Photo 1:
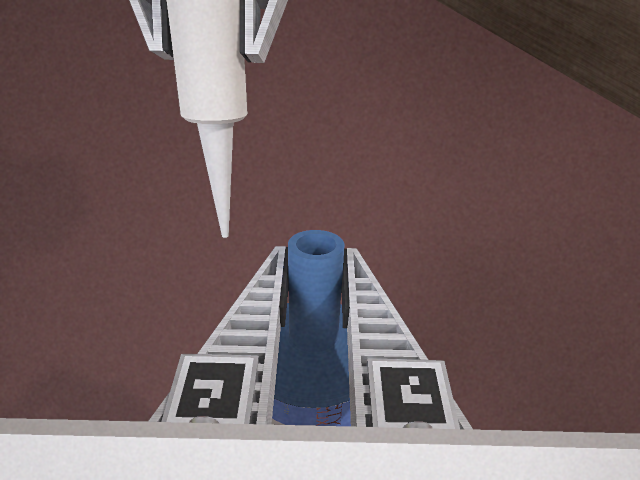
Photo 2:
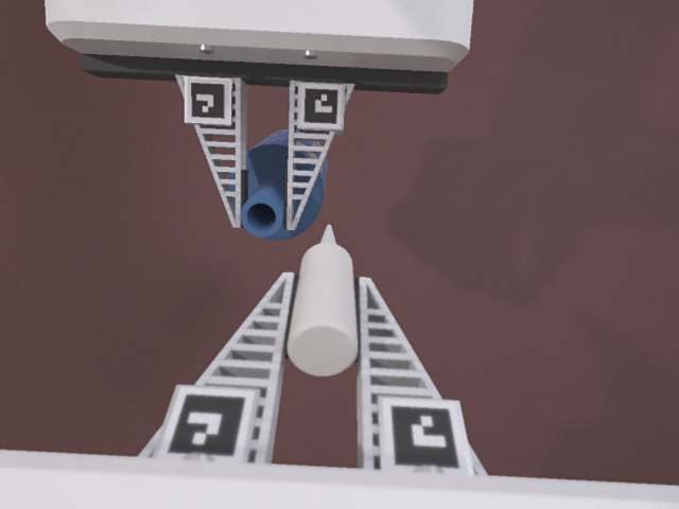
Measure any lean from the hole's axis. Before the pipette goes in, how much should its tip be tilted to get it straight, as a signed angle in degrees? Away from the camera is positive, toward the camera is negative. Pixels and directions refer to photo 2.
+4°

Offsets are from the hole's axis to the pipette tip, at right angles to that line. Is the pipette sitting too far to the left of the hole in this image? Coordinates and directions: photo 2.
No
